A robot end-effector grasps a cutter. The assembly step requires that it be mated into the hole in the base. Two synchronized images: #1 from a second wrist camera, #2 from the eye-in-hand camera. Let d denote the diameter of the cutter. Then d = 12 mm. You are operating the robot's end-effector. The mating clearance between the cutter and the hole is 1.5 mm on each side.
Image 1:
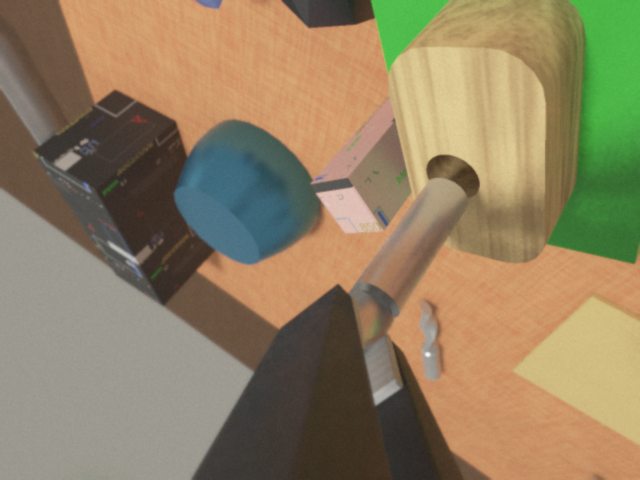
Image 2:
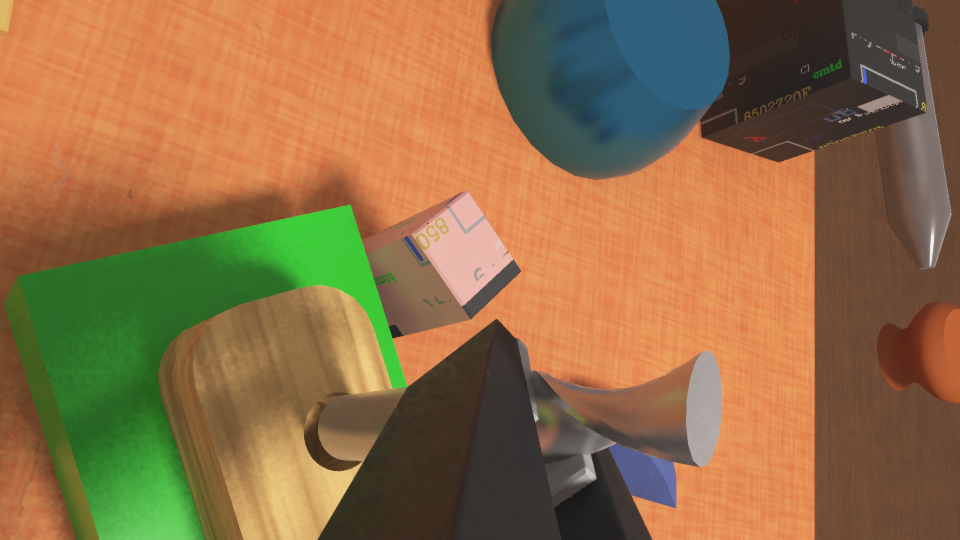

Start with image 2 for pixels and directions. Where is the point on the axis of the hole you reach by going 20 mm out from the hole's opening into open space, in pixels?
(389, 429)

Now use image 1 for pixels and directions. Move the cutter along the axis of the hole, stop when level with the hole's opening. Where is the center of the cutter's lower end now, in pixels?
(456, 181)

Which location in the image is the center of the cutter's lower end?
(448, 193)

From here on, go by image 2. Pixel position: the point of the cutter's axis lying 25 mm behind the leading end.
(411, 423)

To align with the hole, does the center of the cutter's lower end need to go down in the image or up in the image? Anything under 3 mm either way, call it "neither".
neither

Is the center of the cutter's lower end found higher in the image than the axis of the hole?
Yes

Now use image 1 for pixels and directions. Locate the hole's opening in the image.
(452, 177)

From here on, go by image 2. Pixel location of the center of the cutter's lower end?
(345, 427)

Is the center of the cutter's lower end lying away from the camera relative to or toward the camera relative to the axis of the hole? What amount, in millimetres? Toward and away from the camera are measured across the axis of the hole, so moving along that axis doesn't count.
1.2 mm toward

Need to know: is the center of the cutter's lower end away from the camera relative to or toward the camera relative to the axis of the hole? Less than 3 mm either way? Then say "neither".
neither

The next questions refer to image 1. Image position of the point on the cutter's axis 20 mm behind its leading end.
(411, 247)

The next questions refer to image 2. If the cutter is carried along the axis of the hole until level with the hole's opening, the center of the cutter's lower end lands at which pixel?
(334, 428)

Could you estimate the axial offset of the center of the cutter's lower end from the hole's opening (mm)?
4.9

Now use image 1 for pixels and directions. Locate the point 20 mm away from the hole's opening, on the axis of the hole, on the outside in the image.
(416, 229)

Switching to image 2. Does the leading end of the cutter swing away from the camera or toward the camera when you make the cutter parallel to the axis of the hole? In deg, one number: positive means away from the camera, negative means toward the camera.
0

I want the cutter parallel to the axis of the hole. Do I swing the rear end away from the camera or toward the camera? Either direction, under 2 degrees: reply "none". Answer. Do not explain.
none

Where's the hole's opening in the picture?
(340, 431)

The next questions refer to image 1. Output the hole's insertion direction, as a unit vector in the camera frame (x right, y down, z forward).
[0.55, -0.70, 0.46]
